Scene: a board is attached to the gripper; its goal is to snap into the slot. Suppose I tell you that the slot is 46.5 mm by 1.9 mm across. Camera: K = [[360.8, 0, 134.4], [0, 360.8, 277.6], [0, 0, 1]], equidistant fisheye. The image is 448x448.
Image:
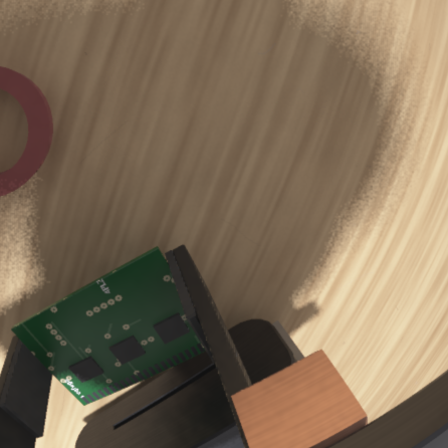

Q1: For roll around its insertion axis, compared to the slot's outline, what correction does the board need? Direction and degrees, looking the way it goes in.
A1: Counterclockwise 2°

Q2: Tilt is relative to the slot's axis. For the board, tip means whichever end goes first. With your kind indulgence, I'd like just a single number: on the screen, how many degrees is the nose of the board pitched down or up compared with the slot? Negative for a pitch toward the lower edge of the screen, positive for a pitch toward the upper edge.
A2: -8°

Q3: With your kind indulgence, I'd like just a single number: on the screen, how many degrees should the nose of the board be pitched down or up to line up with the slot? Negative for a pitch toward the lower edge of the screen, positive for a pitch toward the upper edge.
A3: +8°

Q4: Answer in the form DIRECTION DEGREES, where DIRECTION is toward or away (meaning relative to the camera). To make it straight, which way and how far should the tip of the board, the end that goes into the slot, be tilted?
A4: toward 4
